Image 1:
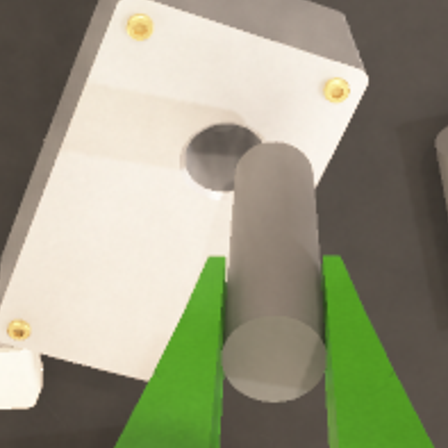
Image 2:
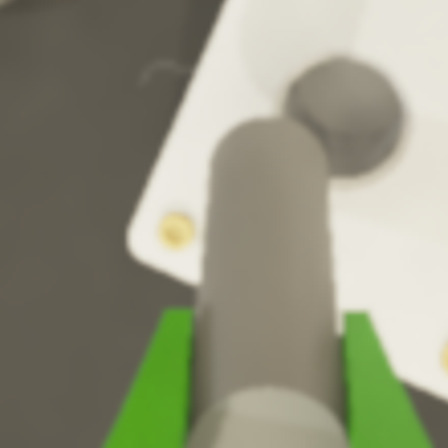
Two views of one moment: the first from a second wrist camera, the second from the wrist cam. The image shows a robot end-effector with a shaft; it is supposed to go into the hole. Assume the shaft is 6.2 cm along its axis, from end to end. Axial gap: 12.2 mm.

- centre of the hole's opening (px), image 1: (225, 161)
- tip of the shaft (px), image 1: (274, 177)
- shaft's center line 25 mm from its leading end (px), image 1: (274, 238)
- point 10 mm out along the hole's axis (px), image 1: (229, 189)
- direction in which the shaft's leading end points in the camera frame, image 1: [0.00, -0.24, 0.97]
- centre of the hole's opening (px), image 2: (341, 120)
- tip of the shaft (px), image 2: (267, 171)
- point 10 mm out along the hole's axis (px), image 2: (336, 140)
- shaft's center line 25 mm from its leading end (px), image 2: (267, 266)
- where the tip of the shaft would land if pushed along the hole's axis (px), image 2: (278, 146)
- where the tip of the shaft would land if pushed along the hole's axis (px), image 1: (267, 144)

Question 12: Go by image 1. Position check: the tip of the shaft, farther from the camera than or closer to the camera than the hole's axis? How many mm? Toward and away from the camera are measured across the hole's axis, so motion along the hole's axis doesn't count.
2.5 mm closer

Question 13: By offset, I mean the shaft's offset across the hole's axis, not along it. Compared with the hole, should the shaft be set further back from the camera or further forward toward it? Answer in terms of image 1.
Further back

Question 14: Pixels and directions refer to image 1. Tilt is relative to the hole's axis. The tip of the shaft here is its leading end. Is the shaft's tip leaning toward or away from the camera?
It's leaning away from the camera.

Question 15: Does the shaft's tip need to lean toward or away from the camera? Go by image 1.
It needs to lean toward the camera.

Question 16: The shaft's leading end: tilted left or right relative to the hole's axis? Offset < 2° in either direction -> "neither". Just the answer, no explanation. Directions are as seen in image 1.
right

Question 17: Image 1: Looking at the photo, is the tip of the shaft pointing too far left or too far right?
It's pointing too far right.
